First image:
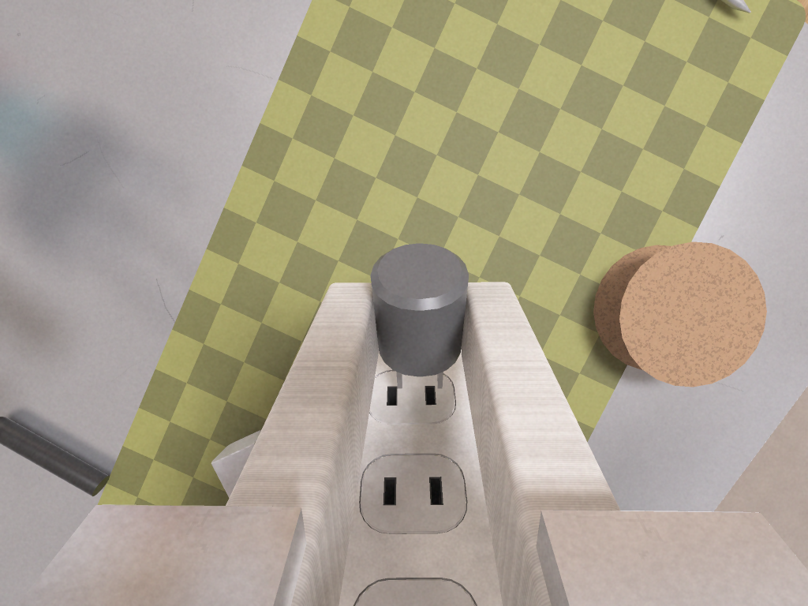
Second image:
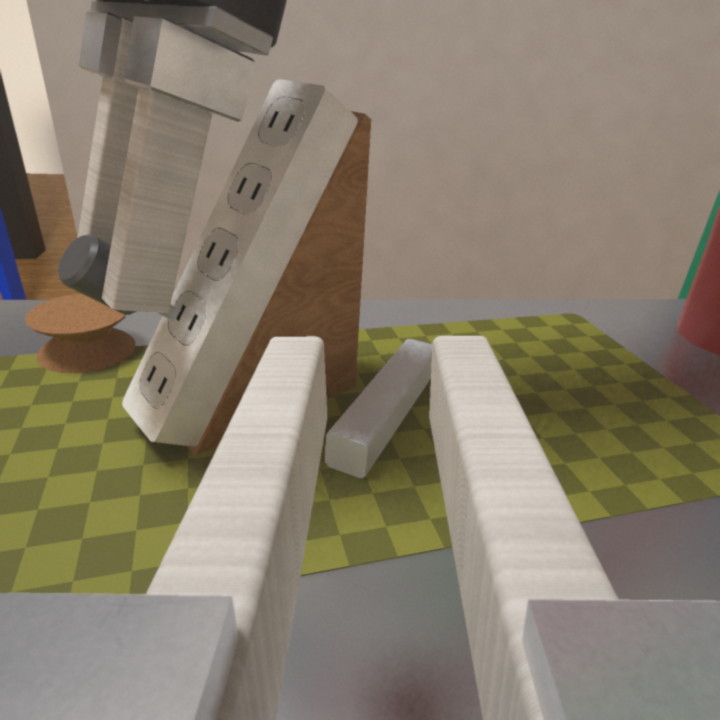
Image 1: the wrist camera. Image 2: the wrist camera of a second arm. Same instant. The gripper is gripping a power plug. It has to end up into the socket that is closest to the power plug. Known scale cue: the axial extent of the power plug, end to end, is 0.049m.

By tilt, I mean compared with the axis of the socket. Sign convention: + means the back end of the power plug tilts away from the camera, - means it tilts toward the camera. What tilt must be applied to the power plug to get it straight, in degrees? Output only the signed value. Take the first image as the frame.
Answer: +9
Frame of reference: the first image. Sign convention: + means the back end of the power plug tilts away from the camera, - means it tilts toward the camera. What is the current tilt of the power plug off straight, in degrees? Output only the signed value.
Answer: -9
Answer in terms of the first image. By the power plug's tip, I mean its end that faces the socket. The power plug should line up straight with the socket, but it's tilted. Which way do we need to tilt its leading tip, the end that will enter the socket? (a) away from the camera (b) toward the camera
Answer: b
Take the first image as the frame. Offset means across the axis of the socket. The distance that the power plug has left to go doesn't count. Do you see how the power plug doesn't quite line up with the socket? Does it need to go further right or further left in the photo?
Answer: It needs to go further left.
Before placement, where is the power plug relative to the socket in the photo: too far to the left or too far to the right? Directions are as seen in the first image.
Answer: It's too far to the right.
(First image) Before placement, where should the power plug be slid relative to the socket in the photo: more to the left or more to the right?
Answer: It should be slid more to the left.
